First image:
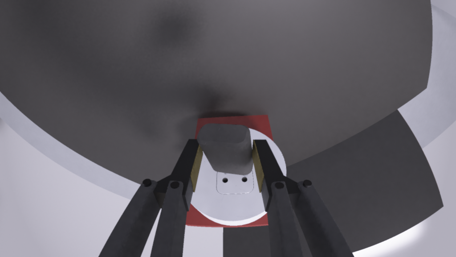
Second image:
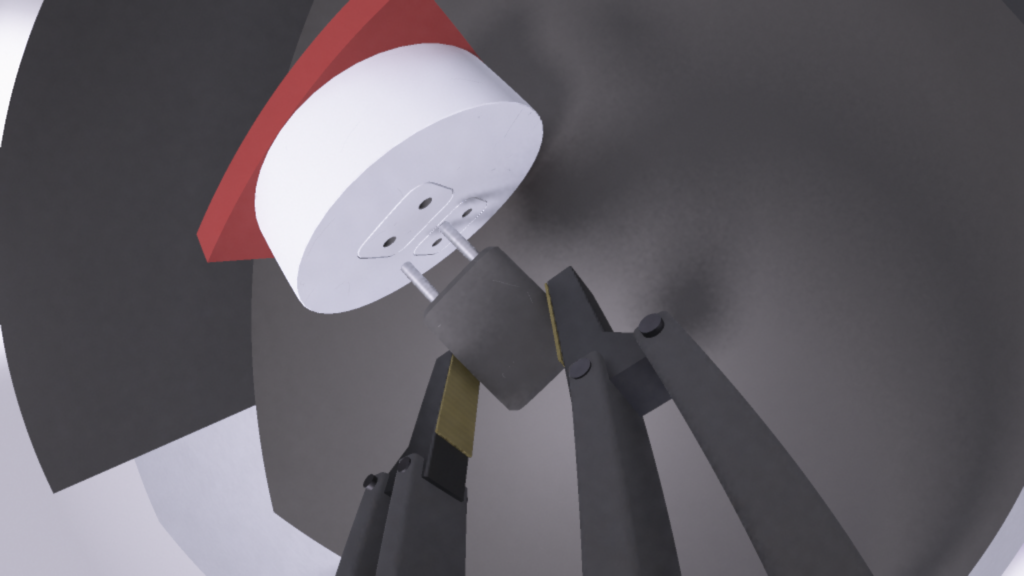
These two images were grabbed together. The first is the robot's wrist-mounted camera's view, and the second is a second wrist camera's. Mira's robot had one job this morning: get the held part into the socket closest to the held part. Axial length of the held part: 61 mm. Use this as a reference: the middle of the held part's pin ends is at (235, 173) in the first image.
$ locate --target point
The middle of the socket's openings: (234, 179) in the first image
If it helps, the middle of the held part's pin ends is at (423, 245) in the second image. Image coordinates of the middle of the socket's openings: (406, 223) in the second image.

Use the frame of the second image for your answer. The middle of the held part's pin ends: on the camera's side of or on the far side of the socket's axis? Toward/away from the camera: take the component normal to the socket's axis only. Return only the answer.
far side
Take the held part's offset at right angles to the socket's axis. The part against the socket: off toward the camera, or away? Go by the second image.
away
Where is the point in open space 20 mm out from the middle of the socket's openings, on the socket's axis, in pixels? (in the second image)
(441, 267)
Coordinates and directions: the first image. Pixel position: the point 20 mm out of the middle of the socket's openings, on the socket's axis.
(233, 171)
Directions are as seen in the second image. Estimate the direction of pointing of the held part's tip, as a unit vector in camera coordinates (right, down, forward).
[-0.70, -0.70, 0.10]
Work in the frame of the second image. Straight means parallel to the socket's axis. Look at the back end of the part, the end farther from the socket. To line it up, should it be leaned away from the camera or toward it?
Away
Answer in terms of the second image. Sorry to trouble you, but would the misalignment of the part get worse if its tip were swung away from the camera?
Yes
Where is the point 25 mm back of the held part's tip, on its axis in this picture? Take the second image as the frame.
(473, 296)
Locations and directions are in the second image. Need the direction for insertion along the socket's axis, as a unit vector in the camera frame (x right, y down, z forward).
[-0.63, -0.77, 0.08]
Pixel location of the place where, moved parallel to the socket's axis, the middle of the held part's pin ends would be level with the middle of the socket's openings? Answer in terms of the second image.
(408, 225)
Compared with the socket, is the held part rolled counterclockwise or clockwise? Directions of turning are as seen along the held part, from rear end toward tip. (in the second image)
clockwise
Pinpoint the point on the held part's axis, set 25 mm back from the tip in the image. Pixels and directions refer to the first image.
(231, 160)
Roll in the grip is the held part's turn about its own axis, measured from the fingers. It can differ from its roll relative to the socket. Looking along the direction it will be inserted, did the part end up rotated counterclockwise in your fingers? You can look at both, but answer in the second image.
No
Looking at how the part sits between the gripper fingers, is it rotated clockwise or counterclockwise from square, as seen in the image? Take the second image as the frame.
Clockwise
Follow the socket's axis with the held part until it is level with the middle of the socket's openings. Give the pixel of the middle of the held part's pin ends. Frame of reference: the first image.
(236, 177)
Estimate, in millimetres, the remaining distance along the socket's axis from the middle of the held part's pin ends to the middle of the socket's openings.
9.0 mm
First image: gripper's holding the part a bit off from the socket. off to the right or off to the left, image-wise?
to the right
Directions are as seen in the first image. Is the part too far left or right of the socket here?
right
